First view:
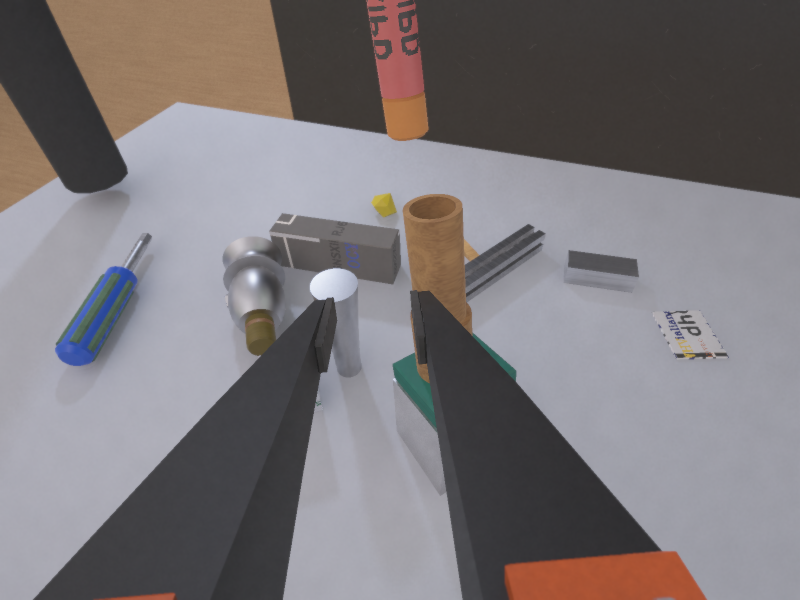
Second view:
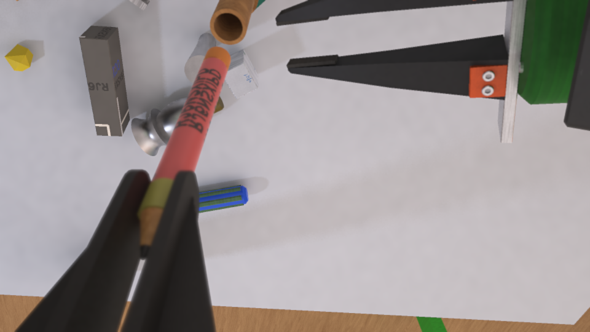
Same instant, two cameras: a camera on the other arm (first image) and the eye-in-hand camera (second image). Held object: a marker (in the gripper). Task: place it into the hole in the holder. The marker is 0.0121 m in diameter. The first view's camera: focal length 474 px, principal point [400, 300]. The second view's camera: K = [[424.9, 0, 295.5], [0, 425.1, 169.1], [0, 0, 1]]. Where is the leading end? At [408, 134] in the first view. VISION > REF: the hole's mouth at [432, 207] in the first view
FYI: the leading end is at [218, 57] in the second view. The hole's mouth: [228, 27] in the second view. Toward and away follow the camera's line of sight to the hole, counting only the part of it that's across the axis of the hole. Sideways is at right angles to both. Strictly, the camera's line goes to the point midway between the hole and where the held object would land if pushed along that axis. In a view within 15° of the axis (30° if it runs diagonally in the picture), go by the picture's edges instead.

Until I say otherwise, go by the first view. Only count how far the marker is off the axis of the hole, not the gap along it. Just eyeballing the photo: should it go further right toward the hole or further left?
It should go further right.
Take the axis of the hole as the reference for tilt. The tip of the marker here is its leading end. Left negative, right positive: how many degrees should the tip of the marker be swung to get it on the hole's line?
-2°
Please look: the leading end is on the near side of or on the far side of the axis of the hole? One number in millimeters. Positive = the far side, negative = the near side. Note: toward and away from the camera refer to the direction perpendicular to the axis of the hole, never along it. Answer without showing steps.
2.9
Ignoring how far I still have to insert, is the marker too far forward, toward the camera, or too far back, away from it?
It's too far back.
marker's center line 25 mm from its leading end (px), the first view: [395, 40]
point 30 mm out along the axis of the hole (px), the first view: [424, 111]
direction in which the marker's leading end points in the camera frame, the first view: [0.14, 0.79, 0.59]
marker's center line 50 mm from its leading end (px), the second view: [196, 116]
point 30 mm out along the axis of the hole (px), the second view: [219, 52]
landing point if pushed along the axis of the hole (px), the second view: [225, 37]
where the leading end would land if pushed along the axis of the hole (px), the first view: [415, 205]
